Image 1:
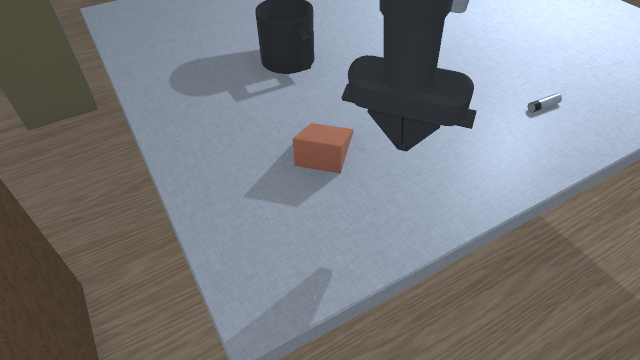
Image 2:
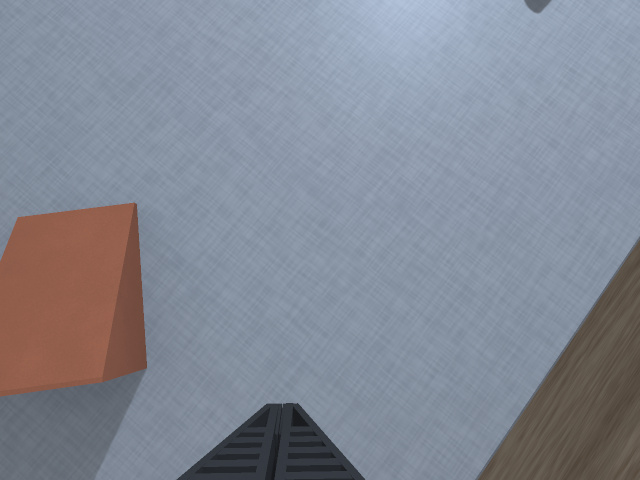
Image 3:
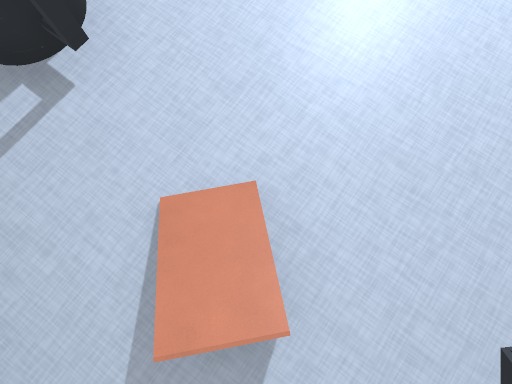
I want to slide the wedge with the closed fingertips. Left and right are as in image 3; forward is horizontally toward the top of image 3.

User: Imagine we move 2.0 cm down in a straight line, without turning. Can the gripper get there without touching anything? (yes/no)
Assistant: yes
